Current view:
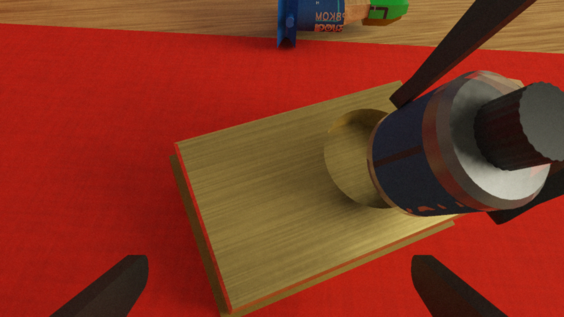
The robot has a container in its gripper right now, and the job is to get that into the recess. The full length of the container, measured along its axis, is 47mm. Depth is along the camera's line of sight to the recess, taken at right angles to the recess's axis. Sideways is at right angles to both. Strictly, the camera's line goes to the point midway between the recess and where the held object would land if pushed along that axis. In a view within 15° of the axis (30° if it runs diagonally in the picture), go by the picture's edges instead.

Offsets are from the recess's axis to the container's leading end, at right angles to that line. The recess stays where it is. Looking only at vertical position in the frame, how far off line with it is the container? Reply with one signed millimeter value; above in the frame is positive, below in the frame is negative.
-9.2 mm
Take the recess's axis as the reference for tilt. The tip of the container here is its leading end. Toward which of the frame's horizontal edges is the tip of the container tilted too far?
Toward the top edge
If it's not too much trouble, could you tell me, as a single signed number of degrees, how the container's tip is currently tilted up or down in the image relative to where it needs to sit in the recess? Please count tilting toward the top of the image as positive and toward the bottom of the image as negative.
+12°
